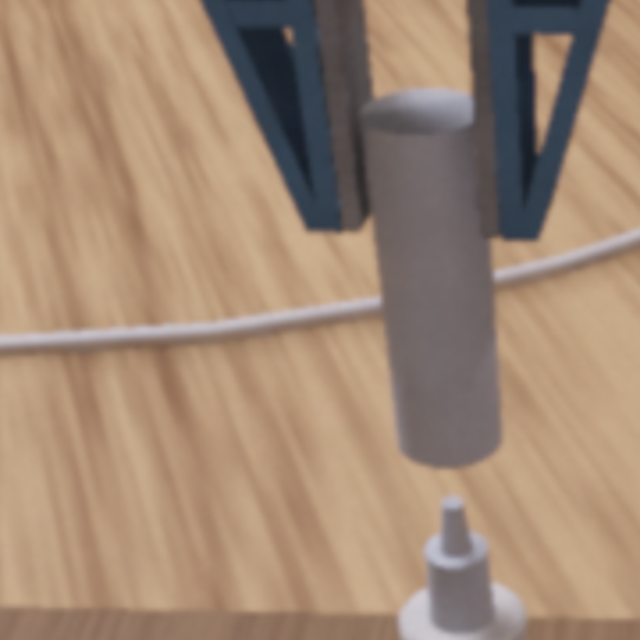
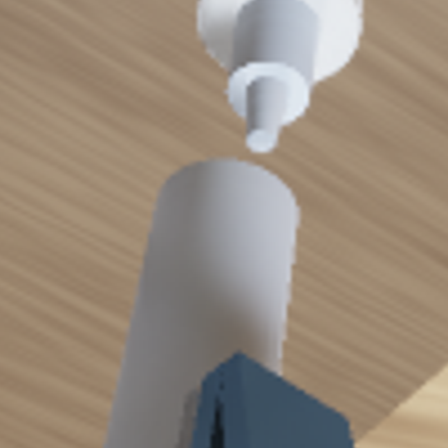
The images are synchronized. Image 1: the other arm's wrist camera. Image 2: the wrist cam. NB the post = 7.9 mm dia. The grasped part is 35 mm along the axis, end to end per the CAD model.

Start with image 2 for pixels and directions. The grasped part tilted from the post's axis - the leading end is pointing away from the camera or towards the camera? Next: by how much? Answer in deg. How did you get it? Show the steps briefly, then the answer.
Leading end at [227, 209]
10 mm back along its center line: [211, 302]
If it were straight, that would be at [211, 302]
The difference has a component of 0.1 px towards the camera
At about 9.36 px/mm, that's 0.1 / 9.36 = 0.0 mm
Its back end leans asin(0.0 / 10) = 0° that way
So: 0 degrees
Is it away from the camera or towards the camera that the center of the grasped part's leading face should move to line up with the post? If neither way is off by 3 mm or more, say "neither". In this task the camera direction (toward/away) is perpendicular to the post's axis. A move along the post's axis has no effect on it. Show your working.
Image 2: leading end at [227, 209], post at [261, 141]
Image 1: leading end at [450, 441], post at [452, 502]
Let g be the gap along the axis, d the offset away from image 2's camera, and s the offset to the right in image 2
s ≈ -1.9 mm
In image 2 it looks 5.7 mm out along the axis: 0.67 g + 0.74 d + 0.01 s = 5.7
In image 1 it looks 0.3 mm across the axis (right is positive): 0.95 d - 0.32 s = 0.3
Solving: g = 8.9 mm, d = -0.3 mm
So: neither
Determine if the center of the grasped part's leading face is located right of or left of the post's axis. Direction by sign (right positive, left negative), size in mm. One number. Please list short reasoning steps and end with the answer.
Leading end at [227, 209], post at [261, 141]
Gap along the axis ≈ 8.8 mm
Pushed straight on, it lands at [239, 135]
Its miss has a component of 22.6 px left
Scale that way ≈ 12.01 px/mm
Offset = 22.6 / 12.01 = 1.9 mm
So: -1.9
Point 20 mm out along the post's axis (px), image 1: [438, 337]
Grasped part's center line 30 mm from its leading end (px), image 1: [426, 162]
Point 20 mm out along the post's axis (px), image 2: [234, 320]
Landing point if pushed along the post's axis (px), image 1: [456, 511]
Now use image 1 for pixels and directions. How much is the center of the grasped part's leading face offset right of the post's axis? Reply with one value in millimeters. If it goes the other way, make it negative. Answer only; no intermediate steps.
0.3
